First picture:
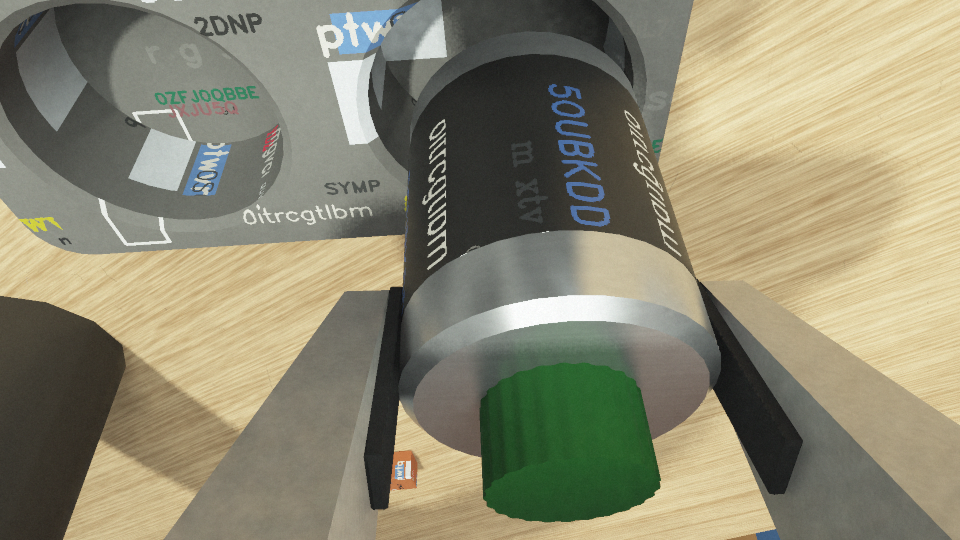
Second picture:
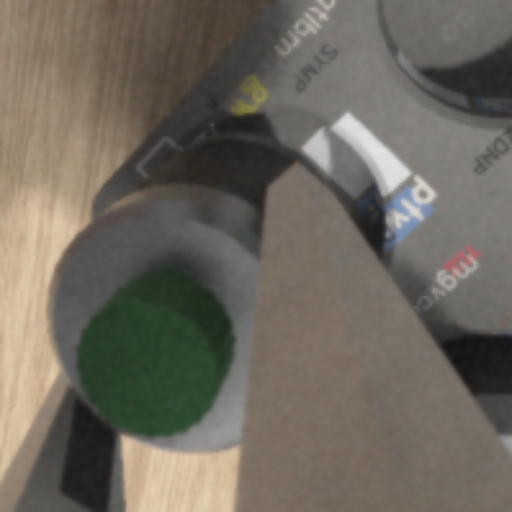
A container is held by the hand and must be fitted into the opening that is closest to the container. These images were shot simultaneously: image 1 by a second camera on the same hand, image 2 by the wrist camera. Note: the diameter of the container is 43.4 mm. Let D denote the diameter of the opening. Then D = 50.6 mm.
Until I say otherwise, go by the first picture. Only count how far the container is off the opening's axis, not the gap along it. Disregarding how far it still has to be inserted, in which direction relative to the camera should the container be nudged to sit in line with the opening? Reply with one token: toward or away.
toward
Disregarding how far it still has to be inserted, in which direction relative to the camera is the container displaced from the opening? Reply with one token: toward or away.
away
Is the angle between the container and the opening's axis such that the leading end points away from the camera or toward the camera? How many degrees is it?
0 deg
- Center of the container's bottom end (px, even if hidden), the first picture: (523,129)
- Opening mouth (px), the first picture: (501,111)
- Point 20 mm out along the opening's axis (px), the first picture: (508,182)
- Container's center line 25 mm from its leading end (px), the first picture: (535,222)
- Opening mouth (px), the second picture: (268,226)
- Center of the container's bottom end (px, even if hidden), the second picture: (242,227)
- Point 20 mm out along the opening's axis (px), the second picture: (251,255)
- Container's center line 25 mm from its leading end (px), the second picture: (216,264)
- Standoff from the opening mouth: 1.1 mm
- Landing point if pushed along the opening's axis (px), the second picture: (243,225)
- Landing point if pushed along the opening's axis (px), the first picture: (522,126)
